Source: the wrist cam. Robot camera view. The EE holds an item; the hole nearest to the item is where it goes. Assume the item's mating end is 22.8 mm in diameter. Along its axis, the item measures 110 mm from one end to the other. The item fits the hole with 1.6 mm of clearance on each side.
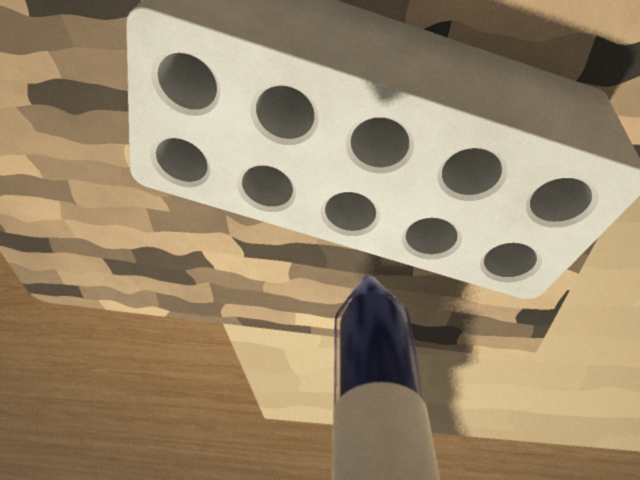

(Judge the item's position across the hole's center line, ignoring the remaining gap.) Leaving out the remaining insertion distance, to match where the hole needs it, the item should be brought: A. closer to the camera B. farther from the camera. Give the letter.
A

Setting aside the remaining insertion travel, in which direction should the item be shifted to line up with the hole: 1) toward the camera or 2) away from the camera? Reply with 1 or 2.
1

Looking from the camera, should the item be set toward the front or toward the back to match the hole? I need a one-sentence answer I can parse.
It should be set toward the front.

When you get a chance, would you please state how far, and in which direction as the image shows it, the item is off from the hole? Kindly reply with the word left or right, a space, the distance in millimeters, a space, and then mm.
right 1.6 mm

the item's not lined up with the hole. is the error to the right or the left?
to the right

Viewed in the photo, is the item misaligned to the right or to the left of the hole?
Right

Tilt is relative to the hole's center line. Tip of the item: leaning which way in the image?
Left

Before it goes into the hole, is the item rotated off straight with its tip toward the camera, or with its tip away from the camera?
It's rotated with its tip away from the camera.

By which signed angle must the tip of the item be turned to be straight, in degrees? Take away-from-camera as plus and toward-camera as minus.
-14°
